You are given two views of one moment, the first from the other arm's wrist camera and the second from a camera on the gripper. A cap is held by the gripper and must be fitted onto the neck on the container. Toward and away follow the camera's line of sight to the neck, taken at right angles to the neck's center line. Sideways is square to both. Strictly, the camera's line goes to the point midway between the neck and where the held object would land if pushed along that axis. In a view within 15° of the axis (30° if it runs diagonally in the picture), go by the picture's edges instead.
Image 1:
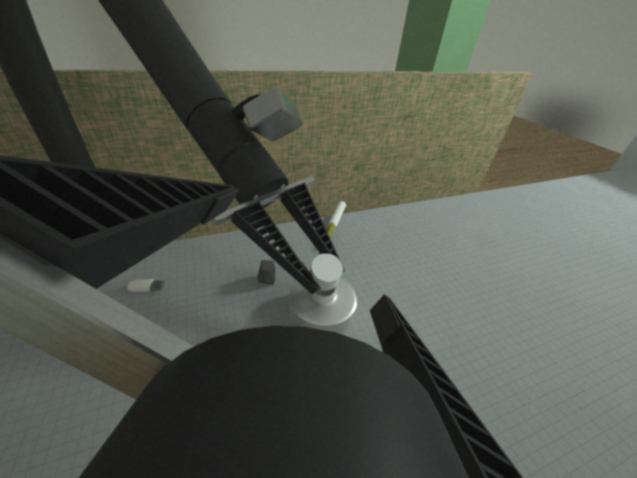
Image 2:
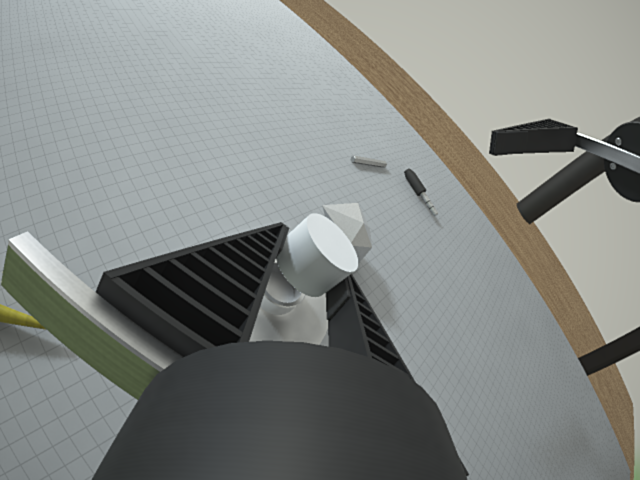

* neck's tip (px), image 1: x=324, y=287
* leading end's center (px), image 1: x=323, y=276
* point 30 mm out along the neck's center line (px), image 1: x=326, y=267
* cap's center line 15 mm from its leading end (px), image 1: x=326, y=269
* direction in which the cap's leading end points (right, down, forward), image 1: [-0.15, 0.56, 0.82]
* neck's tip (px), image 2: x=283, y=282
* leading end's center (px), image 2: x=301, y=268
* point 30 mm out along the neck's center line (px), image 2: x=315, y=250
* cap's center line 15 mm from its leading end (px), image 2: x=325, y=248
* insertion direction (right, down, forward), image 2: [-0.52, 0.52, 0.67]
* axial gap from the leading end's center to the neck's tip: 0.0166 m
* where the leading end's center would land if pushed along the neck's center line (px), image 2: x=284, y=284
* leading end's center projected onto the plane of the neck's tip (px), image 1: x=322, y=287

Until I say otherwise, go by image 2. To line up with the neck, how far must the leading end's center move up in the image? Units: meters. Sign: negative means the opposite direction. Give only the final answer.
+0.0013

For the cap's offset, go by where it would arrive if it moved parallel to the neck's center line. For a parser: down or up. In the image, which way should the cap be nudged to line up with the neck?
up

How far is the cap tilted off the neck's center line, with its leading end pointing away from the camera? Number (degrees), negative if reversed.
-17
